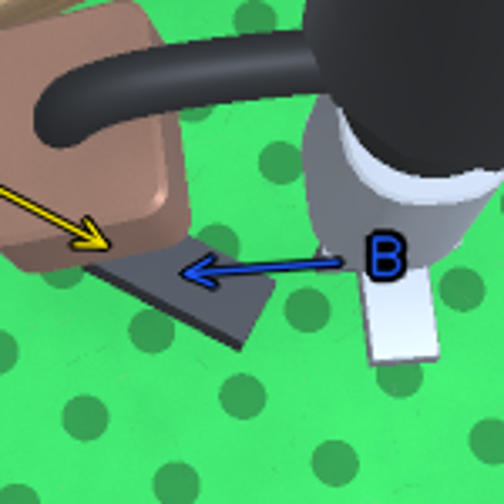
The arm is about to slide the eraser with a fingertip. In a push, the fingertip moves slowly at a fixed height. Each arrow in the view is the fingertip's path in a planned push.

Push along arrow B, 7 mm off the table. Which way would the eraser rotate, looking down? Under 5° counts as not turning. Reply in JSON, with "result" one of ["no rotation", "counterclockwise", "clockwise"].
{"result": "clockwise"}
